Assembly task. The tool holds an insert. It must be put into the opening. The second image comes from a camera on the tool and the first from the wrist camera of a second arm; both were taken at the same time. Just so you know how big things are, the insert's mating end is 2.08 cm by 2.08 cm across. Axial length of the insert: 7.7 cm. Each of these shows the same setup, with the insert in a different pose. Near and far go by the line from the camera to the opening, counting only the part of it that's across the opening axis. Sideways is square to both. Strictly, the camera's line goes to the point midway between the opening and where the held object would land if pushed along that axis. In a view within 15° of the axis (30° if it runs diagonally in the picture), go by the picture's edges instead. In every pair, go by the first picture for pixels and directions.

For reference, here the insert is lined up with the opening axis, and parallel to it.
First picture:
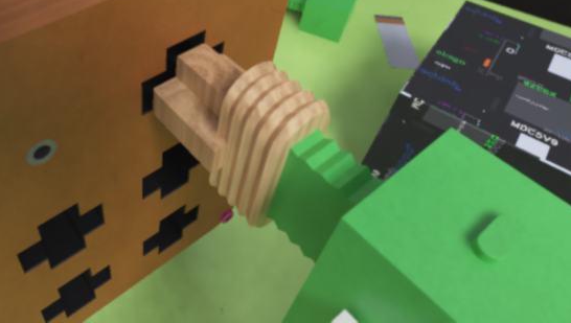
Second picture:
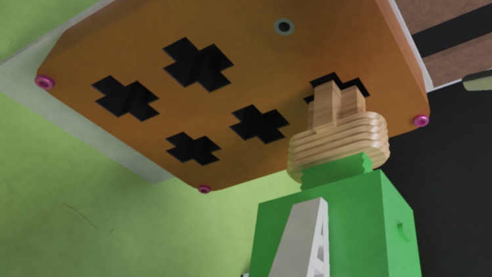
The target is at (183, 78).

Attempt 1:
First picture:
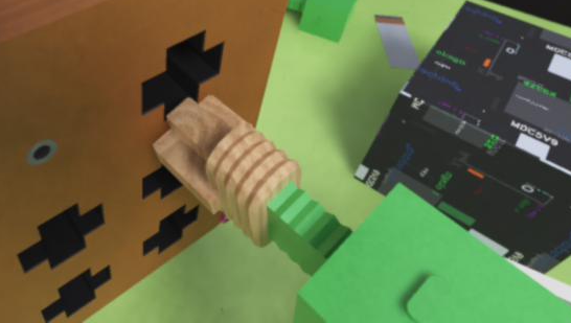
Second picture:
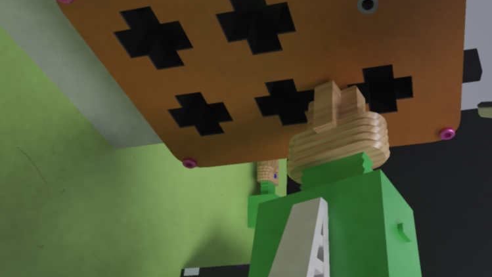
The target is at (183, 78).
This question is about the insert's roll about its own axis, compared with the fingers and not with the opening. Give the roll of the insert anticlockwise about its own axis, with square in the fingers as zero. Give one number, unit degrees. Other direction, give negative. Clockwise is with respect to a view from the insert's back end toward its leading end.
0
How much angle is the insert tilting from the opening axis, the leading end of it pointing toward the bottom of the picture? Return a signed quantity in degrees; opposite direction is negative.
3
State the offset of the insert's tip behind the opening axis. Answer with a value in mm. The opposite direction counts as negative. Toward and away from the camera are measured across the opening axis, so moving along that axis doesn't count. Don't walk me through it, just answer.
15
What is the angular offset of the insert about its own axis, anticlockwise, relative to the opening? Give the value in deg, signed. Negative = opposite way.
17
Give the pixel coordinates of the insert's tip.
(183, 125)
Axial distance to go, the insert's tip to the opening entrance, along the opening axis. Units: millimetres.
1 mm

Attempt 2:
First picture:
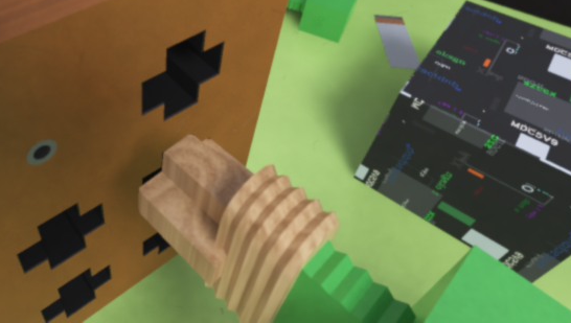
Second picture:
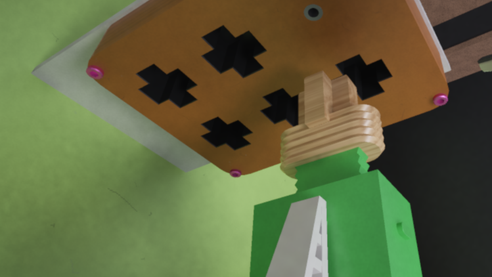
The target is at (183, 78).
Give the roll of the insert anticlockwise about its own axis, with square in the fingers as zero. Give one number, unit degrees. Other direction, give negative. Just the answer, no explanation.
0
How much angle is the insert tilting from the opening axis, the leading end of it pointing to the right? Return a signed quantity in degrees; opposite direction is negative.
-5
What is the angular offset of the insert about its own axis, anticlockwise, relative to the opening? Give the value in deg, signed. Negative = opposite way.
-2
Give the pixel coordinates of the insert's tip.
(173, 172)
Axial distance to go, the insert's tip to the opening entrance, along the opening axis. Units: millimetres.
16 mm

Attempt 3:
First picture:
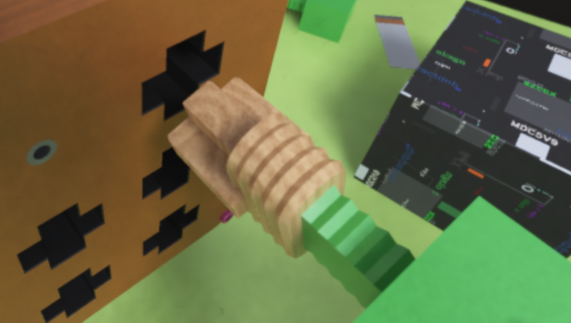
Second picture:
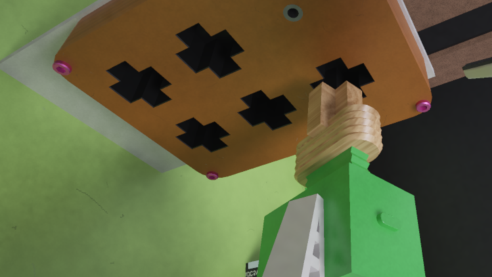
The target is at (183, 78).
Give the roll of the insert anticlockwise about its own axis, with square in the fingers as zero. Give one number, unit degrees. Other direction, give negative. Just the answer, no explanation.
21
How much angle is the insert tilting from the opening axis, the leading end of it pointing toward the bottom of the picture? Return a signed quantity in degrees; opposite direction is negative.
0
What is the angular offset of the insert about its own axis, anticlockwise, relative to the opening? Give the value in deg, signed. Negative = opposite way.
21
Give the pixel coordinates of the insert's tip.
(204, 113)
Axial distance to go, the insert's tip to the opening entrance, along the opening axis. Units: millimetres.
10 mm

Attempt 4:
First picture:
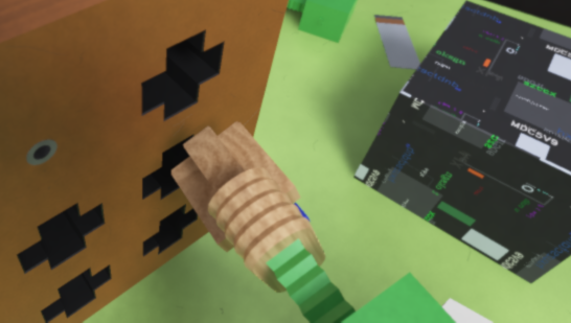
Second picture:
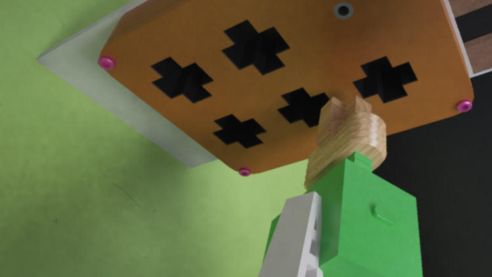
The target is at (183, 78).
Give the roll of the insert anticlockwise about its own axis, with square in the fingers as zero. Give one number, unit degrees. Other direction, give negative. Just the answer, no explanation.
26
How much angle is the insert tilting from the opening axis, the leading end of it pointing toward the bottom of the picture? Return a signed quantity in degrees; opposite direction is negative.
-7
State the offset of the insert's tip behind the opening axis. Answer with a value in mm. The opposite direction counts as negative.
15
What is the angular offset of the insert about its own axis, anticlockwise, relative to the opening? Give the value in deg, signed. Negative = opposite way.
26
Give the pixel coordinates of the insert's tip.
(208, 151)
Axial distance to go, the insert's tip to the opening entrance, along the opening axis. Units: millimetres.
11 mm

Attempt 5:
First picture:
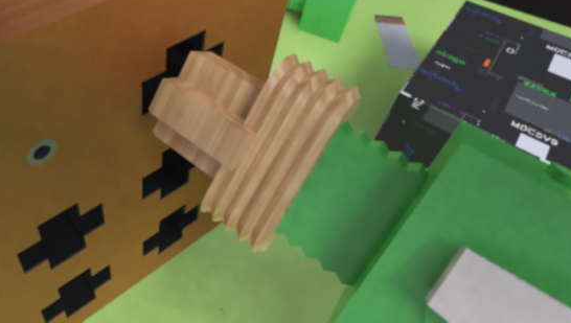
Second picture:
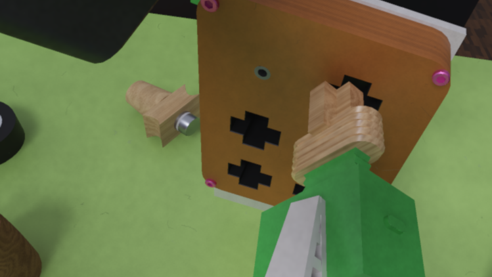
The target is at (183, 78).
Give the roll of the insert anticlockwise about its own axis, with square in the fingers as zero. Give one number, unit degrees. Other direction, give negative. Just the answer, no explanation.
15
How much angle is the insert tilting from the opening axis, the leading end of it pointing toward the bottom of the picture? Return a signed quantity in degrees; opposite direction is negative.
9
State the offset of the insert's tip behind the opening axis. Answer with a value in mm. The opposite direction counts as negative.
-6
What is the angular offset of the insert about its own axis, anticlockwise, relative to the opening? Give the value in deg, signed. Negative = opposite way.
-34
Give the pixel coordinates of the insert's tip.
(179, 91)
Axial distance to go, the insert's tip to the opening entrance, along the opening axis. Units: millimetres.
5 mm
